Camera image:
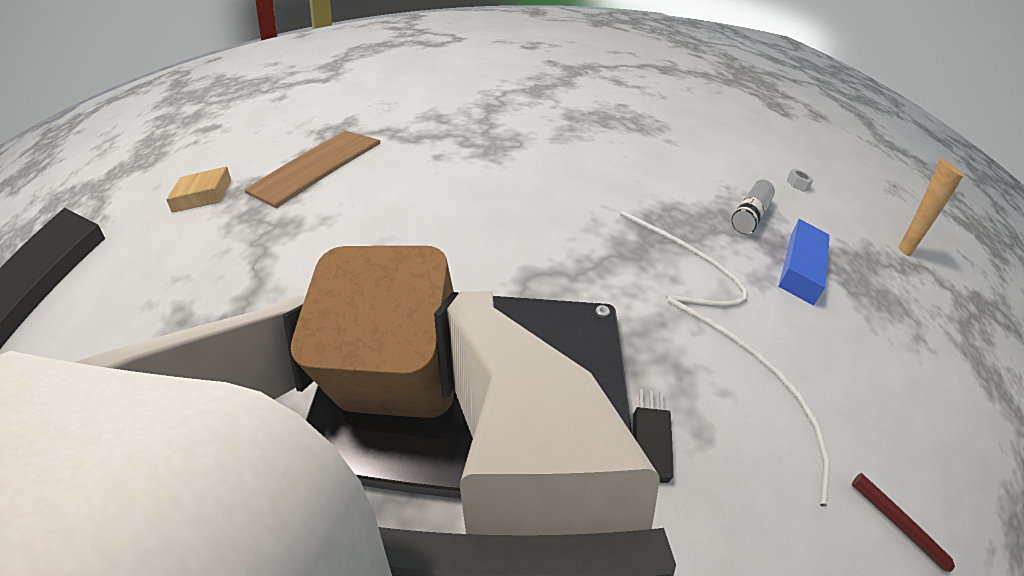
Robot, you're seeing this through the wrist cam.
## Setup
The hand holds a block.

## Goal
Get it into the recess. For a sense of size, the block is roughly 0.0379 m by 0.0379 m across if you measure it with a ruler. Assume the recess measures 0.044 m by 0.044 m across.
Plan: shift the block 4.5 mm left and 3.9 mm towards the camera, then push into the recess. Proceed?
No. That move goes the wrong way. Tilt the block's top 7 deg right and 8 deg away from the camera, pivoting on its bottom. Move the block 4.5 mm right and 3.9 mm towards the camera. Then push it straight in.
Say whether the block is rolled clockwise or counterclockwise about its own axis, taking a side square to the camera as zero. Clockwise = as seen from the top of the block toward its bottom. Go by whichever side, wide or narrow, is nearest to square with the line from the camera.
clockwise
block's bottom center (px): (397, 357)
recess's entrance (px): (415, 372)
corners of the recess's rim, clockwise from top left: (367, 315), (490, 325), (478, 442), (331, 424)
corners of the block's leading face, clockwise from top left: (354, 305), (462, 308), (451, 419), (330, 409)
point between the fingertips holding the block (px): (389, 329)
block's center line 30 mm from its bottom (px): (370, 305)
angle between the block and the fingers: 47 deg
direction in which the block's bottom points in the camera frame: [0.02, 0.58, 0.82]
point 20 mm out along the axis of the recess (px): (407, 332)
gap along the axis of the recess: 4.4 mm
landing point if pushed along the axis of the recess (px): (399, 366)
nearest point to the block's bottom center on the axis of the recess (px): (413, 364)
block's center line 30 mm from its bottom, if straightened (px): (381, 289)
